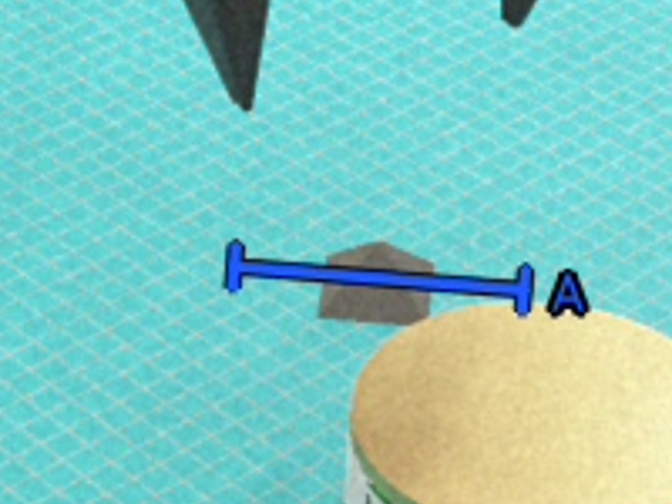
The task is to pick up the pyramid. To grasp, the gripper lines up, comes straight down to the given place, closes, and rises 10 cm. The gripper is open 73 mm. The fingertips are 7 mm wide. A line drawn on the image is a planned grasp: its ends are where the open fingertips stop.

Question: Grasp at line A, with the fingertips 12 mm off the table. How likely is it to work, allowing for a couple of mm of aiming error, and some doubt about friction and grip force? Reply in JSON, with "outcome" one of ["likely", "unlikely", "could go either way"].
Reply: {"outcome": "unlikely"}
